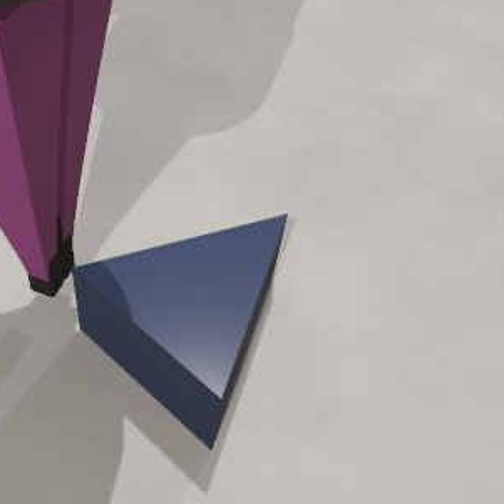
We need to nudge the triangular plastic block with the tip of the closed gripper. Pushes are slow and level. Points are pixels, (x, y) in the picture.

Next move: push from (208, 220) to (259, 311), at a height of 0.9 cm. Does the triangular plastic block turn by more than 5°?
Yes.
